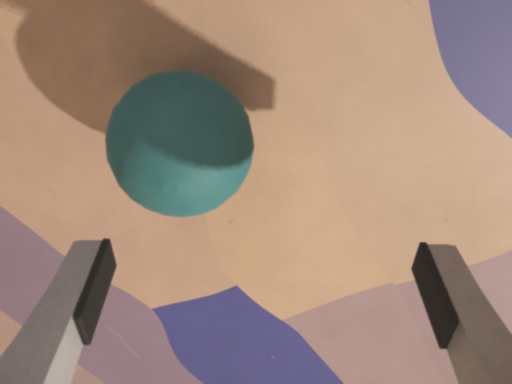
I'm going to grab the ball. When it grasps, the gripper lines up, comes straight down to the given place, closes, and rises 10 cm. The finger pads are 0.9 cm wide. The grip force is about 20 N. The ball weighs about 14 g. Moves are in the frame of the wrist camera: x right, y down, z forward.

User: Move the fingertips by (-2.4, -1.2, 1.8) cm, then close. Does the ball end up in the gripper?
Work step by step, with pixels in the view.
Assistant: Open fingertips: (43, 198) and (298, 201)
Their height above the table: 1.8 cm
Way in: clear.
The fingers overlap it by 1.2 cm from their tips.
They meet a corner or a slope.
That's too steep for friction to hold.
Answer: No.

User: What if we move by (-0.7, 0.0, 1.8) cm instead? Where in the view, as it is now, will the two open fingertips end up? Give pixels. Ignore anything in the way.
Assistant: (109, 242) and (363, 245)

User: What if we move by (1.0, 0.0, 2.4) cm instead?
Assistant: (177, 240) and (421, 243)
